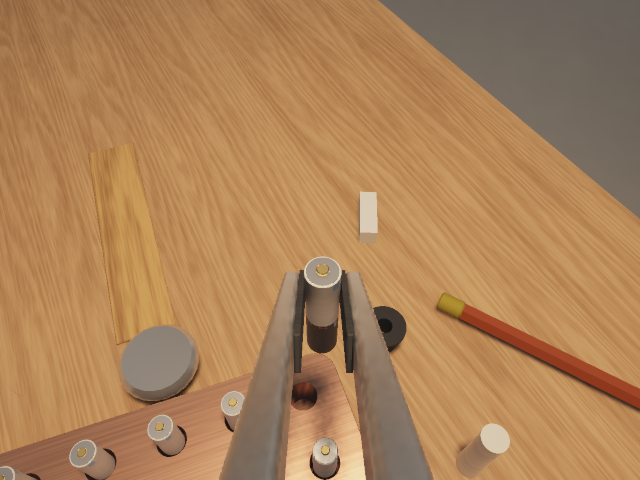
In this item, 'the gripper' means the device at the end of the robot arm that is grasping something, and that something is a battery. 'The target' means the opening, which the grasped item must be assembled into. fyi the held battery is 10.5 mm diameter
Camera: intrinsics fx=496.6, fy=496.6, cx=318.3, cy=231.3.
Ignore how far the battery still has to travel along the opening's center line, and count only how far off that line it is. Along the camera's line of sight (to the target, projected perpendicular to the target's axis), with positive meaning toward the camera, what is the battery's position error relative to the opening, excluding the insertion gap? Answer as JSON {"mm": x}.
{"mm": 5}
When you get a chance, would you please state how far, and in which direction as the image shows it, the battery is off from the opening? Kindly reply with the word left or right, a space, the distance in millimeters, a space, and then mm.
right 8 mm
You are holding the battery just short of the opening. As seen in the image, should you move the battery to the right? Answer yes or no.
No
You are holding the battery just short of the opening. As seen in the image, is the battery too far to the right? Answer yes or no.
Yes
